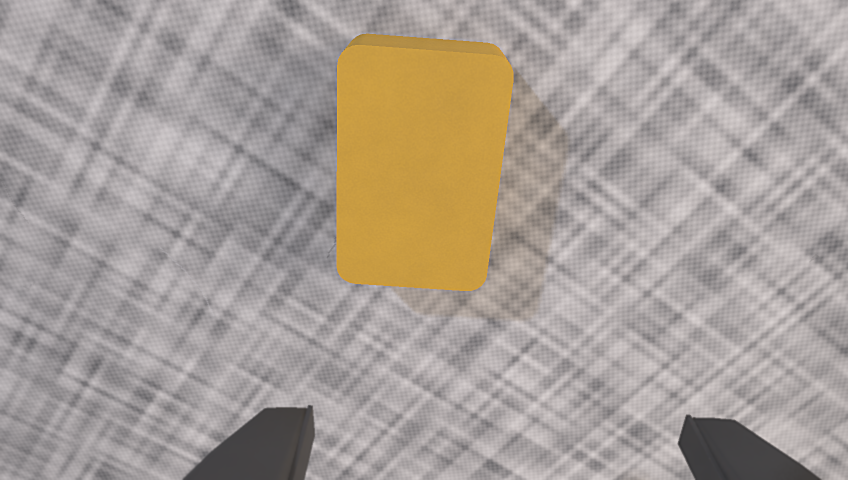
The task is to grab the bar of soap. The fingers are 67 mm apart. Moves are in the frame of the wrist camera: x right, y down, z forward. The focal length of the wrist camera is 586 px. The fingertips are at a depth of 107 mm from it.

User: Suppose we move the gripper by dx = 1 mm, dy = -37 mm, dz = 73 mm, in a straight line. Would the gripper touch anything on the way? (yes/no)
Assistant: no

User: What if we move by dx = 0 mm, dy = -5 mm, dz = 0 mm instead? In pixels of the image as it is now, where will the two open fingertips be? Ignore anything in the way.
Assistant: (314, 390) and (681, 399)

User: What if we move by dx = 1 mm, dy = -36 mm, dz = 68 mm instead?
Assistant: (359, 230) and (583, 236)

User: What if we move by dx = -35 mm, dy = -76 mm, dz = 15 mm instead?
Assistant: (160, 31) and (481, 39)
